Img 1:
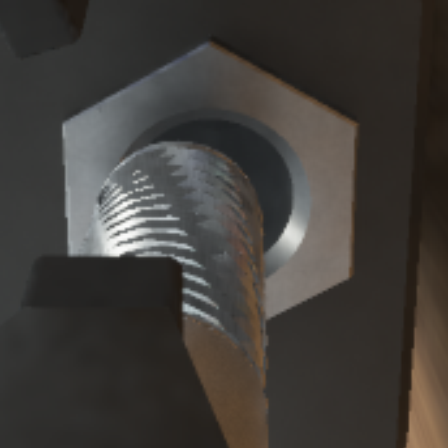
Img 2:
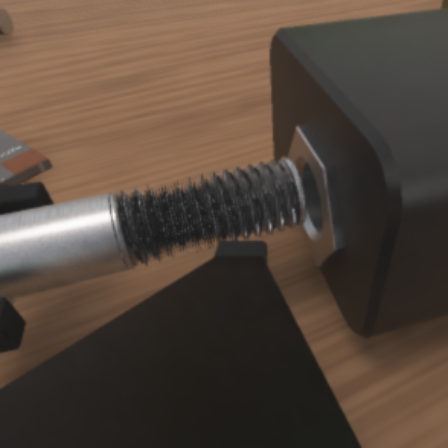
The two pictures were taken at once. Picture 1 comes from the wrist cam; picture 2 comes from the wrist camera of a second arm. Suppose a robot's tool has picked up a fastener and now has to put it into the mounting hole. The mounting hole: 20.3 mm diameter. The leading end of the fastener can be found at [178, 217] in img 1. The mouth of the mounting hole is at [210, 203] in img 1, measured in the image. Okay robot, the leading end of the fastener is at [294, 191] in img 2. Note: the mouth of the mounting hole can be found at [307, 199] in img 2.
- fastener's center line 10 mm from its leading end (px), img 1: [174, 250]
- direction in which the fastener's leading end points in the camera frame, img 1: [0.02, -0.32, 0.95]
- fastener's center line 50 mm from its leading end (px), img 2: [100, 235]
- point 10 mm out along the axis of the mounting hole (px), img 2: [272, 206]
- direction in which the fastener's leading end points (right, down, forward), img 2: [0.95, -0.23, 0.23]
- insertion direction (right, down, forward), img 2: [0.96, -0.21, 0.19]
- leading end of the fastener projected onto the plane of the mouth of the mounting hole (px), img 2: [307, 189]
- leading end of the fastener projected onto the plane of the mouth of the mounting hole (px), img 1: [180, 204]
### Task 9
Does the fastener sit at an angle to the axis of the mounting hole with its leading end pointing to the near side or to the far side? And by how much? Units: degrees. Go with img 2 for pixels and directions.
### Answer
far side, 2 degrees
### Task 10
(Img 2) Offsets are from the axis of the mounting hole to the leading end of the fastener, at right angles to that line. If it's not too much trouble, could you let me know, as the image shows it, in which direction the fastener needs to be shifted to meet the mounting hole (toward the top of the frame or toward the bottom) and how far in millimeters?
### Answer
Toward the bottom of the frame, 2.8 mm
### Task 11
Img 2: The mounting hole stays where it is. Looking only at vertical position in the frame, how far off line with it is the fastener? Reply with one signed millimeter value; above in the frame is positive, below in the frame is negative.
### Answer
+2.8 mm
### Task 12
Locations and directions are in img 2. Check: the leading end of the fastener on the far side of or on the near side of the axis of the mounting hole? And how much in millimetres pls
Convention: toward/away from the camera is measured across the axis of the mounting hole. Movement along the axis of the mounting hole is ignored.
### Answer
near side, 2.4 mm
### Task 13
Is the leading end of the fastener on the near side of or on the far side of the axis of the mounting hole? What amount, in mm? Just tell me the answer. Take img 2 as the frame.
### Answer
near side, 2.4 mm
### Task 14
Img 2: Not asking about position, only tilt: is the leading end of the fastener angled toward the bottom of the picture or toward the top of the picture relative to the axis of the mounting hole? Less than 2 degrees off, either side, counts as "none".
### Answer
none
